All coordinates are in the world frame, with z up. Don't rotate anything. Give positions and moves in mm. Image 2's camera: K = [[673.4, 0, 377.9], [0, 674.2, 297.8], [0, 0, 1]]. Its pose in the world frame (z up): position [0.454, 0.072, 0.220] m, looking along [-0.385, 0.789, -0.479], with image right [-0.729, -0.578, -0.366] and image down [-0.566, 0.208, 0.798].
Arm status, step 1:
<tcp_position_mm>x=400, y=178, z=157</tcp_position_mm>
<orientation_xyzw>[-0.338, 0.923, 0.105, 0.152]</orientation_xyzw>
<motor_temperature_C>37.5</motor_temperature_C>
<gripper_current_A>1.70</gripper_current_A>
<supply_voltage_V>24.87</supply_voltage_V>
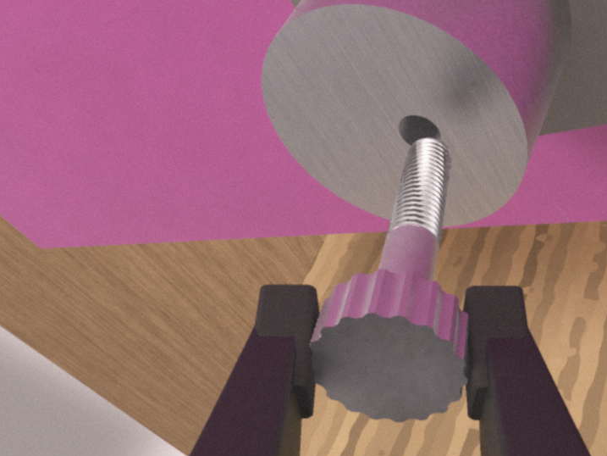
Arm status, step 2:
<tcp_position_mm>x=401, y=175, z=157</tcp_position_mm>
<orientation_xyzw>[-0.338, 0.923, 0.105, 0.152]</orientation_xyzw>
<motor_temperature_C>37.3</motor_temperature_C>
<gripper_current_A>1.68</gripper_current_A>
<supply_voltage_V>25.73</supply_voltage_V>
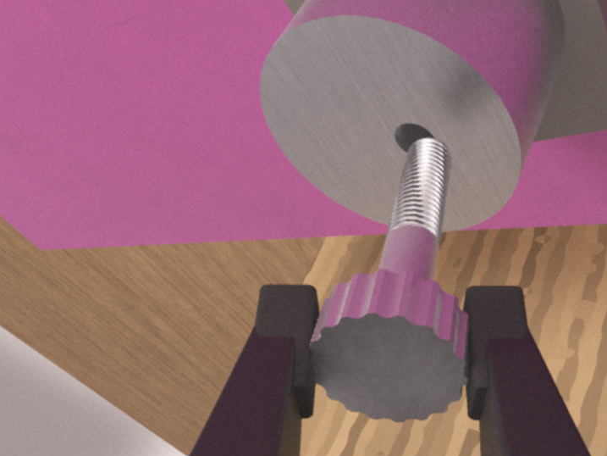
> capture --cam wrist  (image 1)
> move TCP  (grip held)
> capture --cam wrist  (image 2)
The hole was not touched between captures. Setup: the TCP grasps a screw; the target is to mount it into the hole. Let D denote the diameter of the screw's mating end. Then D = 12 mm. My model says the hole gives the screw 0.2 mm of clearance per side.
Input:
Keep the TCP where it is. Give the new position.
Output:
x=401, y=175, z=157
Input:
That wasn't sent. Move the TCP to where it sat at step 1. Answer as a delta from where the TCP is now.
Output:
x=-1, y=3, z=0
